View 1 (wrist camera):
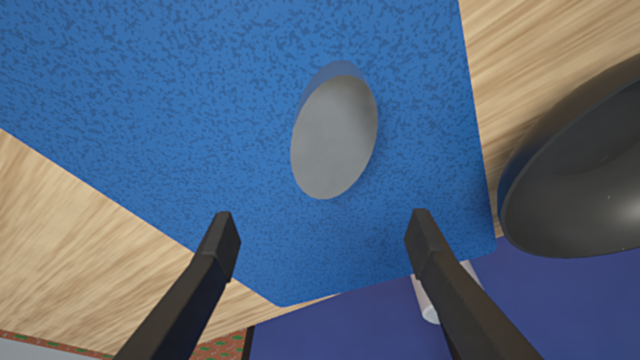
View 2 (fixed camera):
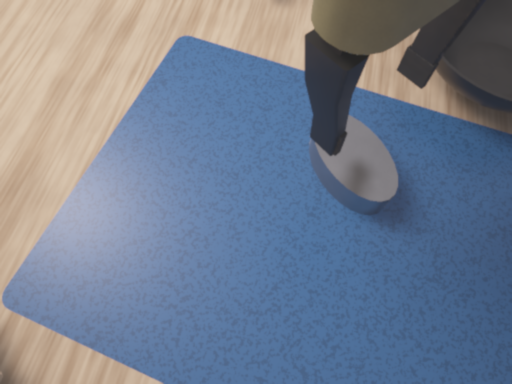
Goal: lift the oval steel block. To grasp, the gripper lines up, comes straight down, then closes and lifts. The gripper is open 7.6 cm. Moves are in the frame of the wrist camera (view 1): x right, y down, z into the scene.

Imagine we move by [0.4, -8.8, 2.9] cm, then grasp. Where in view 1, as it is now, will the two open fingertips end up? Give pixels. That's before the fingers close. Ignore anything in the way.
[260, 62] and [395, 59]

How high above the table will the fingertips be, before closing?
1.2 cm

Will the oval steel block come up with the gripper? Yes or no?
No

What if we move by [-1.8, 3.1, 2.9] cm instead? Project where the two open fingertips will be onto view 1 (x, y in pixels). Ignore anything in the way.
[223, 272] and [357, 270]

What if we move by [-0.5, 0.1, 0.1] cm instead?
[225, 228] and [395, 226]

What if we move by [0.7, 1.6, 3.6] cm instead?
[269, 242] and [398, 240]
